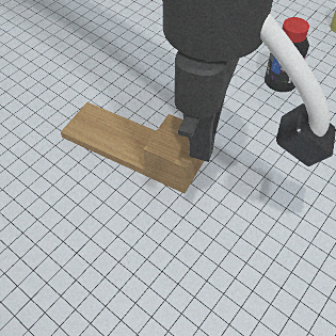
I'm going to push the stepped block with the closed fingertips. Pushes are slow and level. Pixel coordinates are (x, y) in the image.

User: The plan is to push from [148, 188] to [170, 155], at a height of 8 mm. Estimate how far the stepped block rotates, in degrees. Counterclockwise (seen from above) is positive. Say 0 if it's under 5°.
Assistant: 24
